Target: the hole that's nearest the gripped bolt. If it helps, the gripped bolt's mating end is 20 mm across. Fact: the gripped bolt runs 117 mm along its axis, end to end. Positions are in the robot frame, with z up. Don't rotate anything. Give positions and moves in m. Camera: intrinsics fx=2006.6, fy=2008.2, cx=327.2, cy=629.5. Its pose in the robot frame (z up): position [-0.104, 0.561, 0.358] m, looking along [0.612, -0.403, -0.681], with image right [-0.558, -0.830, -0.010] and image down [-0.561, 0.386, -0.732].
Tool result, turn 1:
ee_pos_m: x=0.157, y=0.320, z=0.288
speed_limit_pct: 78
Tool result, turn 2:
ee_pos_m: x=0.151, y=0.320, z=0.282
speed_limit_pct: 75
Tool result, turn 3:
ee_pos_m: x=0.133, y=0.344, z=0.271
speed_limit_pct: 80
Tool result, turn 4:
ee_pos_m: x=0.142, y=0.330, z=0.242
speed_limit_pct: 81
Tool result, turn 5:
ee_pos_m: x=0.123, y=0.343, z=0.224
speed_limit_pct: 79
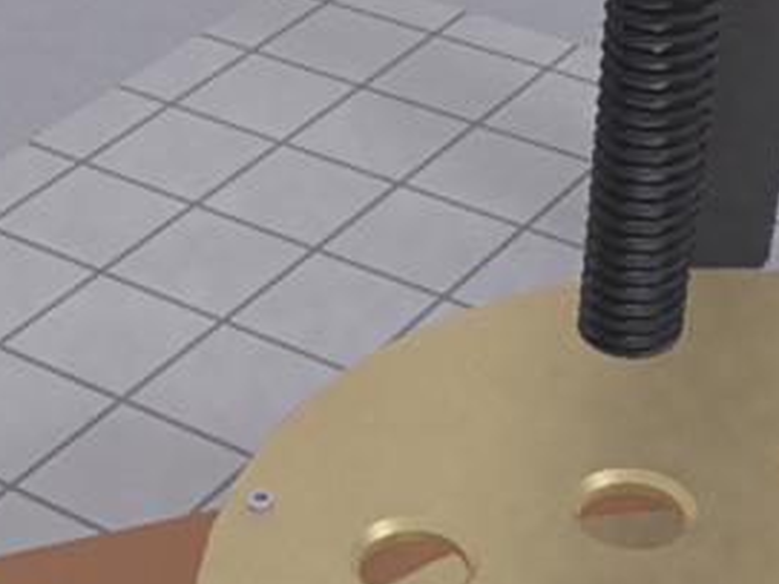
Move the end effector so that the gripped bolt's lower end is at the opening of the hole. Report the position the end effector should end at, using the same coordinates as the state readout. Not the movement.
x=0.118, y=0.341, z=0.184
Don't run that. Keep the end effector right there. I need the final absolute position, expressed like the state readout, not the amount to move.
x=0.123, y=0.343, z=0.224
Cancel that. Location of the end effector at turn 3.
x=0.133, y=0.344, z=0.271
